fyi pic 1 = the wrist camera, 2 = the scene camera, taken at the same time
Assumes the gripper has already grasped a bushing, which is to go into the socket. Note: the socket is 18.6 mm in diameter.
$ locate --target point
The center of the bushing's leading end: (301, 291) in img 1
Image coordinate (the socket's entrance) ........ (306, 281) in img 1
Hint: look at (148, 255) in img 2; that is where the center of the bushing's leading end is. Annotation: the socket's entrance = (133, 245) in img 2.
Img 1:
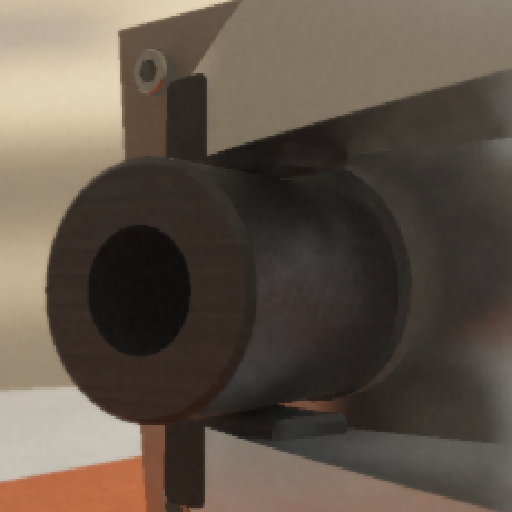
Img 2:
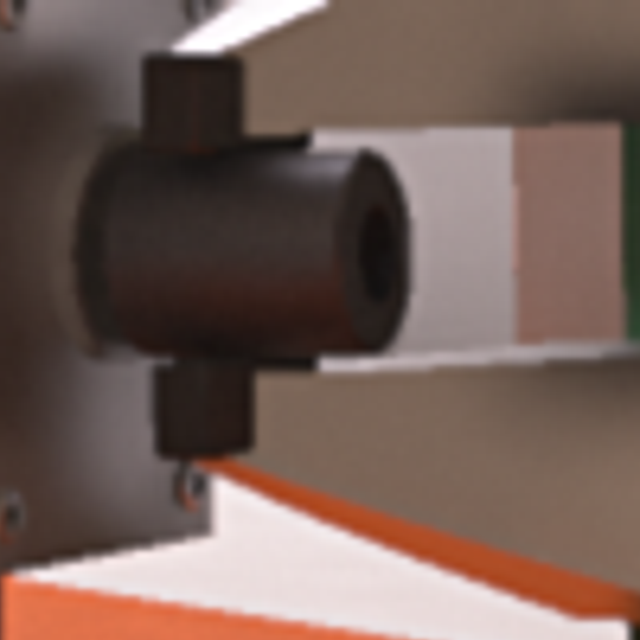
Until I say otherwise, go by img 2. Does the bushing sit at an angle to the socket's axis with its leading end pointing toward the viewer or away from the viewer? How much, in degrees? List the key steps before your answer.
If it were straight, the bushing would be seen about 59° from end-on
It's seen about 65° from end-on
Its rear end leans 65 - 59 = 6° away from the viewer, so its leading end points toward the viewer
Answer: Toward, 6°
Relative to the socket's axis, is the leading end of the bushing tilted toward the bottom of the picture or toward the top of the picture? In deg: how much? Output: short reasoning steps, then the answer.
Leading end at (148, 255)
20 mm back along its center line: (351, 254)
If it were straight, that would be at (340, 271)
The difference has a component of 18.5 px toward the top of the picture
At about 11.39 px/mm, that's 18.5 / 11.39 = 1.6 mm
Its rear end leans asin(1.6 / 20) = 5° that way, so its leading end points toward the bottom of the picture
Answer: Down, 5°
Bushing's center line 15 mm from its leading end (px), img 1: (201, 291)
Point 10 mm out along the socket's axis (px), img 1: (233, 289)
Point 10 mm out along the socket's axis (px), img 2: (228, 253)
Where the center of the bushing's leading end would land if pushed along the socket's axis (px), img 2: (135, 254)
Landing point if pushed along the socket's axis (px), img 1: (310, 290)
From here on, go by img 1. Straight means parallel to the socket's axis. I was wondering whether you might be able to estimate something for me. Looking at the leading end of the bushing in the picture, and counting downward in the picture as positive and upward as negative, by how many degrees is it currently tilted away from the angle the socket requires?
+4°
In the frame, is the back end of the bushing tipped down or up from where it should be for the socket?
up
